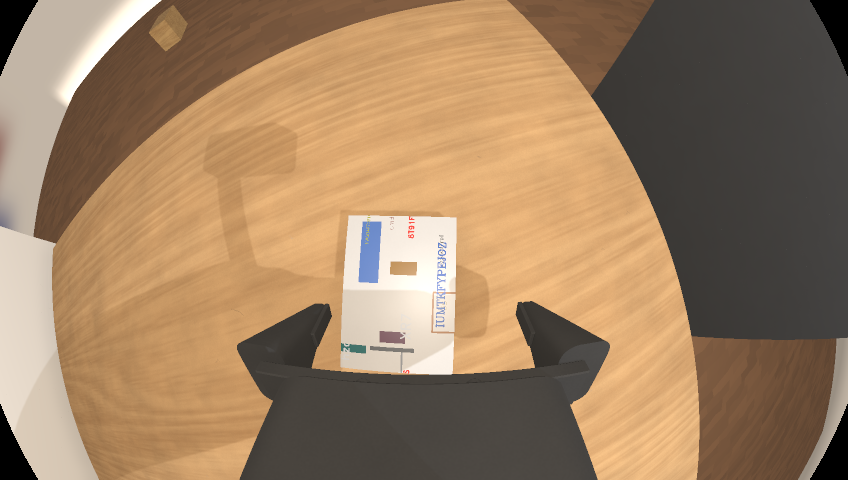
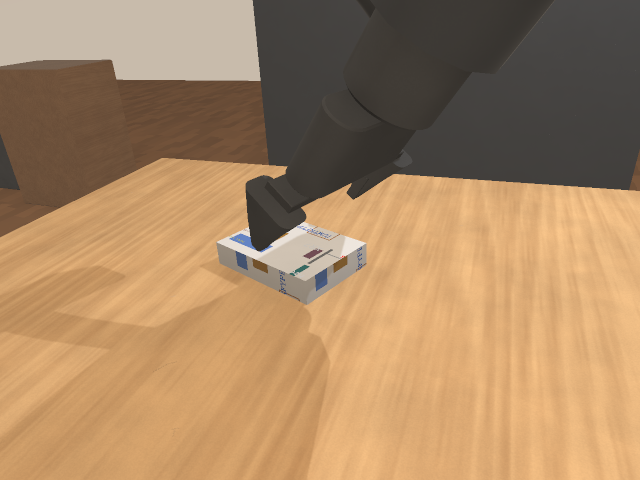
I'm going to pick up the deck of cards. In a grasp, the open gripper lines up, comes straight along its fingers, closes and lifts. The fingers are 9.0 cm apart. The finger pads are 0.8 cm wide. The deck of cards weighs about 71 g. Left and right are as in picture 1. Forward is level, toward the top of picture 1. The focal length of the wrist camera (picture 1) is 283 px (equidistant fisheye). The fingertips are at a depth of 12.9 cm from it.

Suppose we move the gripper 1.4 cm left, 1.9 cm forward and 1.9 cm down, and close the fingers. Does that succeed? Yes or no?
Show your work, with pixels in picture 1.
Open fingertips: [320, 273] and [480, 272]
Their height above the table: 1.4 cm
Way in: clear.
The fingers overlap it by 0.7 cm from their tips.
Width at the pads: 6.0 cm
Once gripped, the pads press on it head-on.
Weight: about 71 g
Center of mass: [399, 294]
The pads can hold that.
Answer: Yes

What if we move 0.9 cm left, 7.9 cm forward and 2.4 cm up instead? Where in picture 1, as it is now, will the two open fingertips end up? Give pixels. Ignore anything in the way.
[309, 140] and [498, 133]

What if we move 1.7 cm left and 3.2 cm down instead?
[322, 306] and [472, 307]

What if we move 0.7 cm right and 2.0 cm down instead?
[354, 309] and [517, 306]

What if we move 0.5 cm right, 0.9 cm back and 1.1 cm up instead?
[332, 329] and [533, 326]

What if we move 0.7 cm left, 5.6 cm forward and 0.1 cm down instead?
[324, 201] and [496, 196]

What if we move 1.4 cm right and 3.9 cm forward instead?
[360, 232] and [538, 229]
